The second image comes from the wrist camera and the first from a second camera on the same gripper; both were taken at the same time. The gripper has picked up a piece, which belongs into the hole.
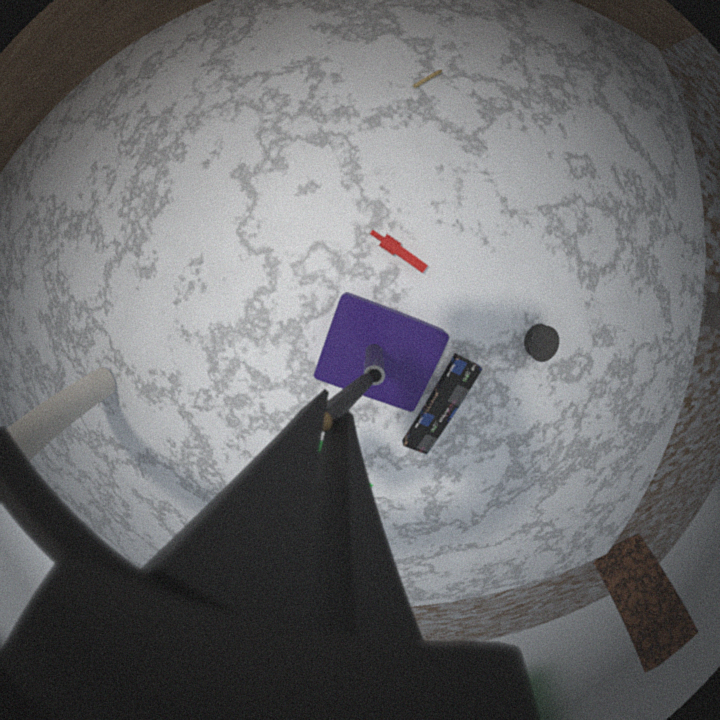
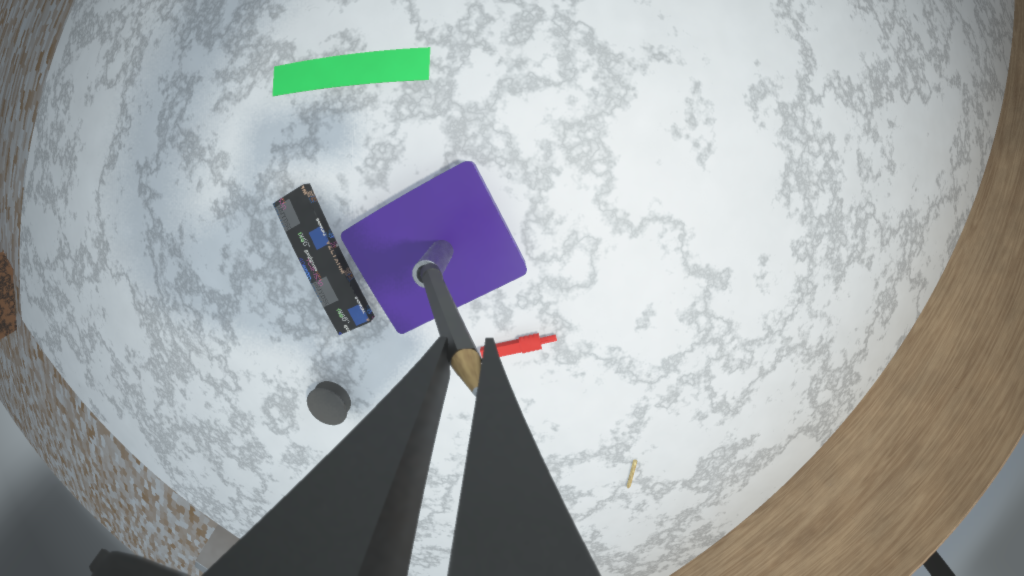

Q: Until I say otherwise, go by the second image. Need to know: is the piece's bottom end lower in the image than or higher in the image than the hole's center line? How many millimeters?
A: higher, 4 mm
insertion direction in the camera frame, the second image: [-0.02, -0.31, 0.95]
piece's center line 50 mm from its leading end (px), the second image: (443, 307)
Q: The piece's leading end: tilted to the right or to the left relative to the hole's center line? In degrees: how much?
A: left, 16.6 degrees
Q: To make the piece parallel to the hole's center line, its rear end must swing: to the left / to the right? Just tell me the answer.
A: left
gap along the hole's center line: 9 mm
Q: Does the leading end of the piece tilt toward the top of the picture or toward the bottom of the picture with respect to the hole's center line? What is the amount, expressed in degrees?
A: up, 1.4 degrees
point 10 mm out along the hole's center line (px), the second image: (422, 279)
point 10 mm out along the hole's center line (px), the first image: (374, 381)
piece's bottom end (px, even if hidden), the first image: (366, 380)
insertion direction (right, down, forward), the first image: [0.04, -0.34, 0.94]
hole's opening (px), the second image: (426, 274)
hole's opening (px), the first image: (374, 375)
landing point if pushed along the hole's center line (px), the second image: (433, 267)
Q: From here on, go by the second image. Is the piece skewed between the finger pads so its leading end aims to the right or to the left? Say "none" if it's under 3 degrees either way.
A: left
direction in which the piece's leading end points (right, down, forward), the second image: [-0.30, -0.32, 0.90]
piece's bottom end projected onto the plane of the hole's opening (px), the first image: (366, 375)
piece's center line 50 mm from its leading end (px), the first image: (349, 396)
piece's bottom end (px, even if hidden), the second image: (430, 272)
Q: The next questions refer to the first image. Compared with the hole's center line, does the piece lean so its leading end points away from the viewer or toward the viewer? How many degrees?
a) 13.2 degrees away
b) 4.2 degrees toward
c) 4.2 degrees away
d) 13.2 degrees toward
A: a
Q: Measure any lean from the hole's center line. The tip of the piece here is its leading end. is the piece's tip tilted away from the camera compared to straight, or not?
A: yes
